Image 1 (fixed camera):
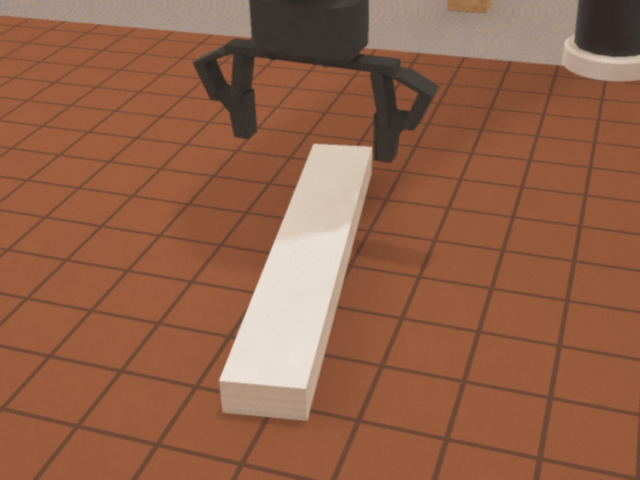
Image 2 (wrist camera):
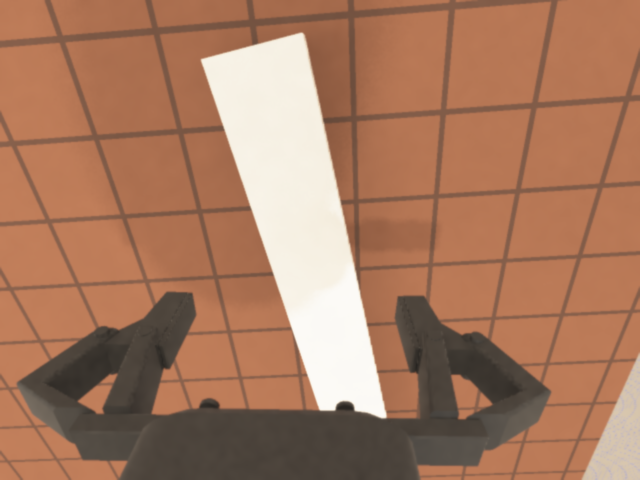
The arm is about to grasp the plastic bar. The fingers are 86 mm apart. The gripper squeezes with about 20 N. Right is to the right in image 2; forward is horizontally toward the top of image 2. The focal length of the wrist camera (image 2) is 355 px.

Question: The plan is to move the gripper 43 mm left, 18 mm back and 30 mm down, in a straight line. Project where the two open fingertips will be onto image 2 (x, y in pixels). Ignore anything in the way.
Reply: [138, 295] and [301, 298]

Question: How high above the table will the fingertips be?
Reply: 39 mm

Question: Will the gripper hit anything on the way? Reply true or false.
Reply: false

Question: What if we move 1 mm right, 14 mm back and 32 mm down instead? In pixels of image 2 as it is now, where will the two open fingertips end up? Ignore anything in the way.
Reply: [220, 287] and [383, 290]

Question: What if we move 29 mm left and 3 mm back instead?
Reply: [129, 309] and [327, 312]

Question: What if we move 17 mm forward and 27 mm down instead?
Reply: [207, 239] and [388, 242]

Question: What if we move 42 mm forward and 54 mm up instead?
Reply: [95, 301] and [454, 307]
